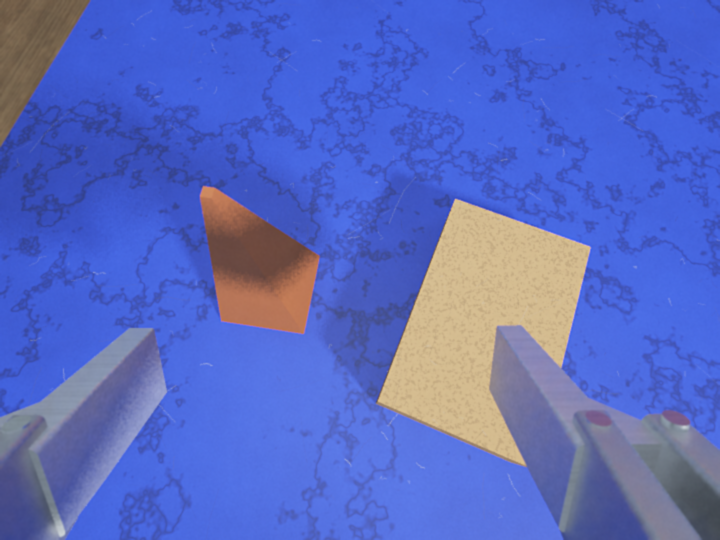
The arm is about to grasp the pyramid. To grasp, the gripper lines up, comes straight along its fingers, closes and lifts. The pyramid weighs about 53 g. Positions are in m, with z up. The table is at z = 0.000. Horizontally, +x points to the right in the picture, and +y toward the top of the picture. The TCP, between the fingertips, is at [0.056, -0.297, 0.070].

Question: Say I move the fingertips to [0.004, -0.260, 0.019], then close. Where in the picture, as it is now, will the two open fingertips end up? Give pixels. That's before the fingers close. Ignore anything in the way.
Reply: [112, 293] and [336, 291]

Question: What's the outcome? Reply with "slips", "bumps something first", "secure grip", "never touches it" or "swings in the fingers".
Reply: secure grip

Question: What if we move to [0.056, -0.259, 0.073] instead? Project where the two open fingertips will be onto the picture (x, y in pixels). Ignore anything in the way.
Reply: [176, 245] and [482, 243]

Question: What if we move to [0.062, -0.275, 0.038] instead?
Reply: [222, 315] and [477, 314]
